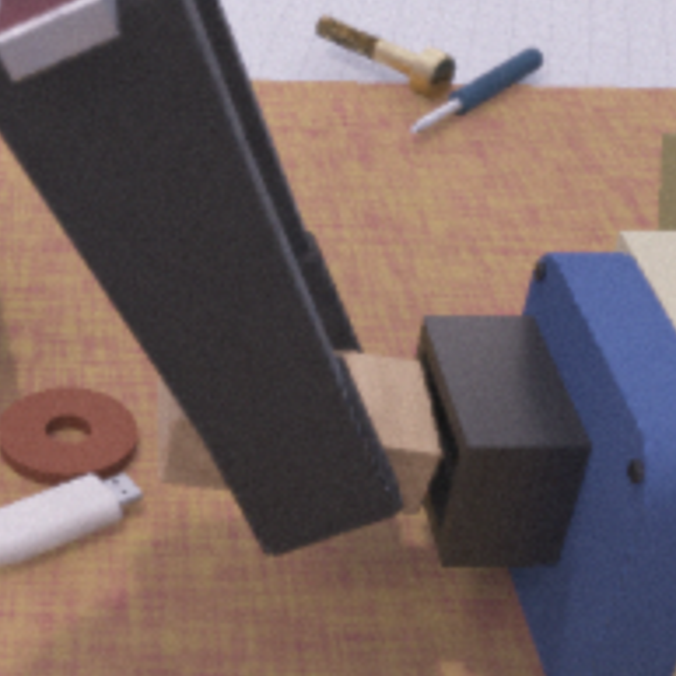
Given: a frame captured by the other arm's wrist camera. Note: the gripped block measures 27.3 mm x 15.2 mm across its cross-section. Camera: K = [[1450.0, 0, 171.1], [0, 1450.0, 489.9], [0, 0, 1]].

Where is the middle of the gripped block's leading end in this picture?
(421, 437)

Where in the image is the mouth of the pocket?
(432, 438)

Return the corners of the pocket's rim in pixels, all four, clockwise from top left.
(424, 361), (455, 452), (440, 519), (411, 426)

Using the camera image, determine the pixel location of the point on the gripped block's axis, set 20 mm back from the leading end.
(318, 423)

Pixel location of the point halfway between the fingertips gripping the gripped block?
(316, 447)

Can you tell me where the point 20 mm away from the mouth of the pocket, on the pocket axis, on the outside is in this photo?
(327, 439)

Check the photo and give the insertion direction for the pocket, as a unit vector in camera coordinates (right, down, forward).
[1.00, -0.01, 0.08]

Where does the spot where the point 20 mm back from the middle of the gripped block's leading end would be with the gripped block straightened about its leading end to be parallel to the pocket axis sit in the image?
(316, 438)

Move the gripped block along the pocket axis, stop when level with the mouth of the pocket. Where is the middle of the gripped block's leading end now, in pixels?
(430, 437)

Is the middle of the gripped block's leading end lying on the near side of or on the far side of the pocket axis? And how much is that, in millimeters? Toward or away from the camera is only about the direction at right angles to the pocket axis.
Unclear from this view: somewhere between 4.0 mm to the near side and 7.0 mm to the far side. A closer look or another angle would help.

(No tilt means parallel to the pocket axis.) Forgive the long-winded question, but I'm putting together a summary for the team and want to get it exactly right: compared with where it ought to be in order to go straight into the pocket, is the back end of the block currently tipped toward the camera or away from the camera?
Toward

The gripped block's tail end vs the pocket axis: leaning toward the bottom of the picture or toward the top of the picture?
Up
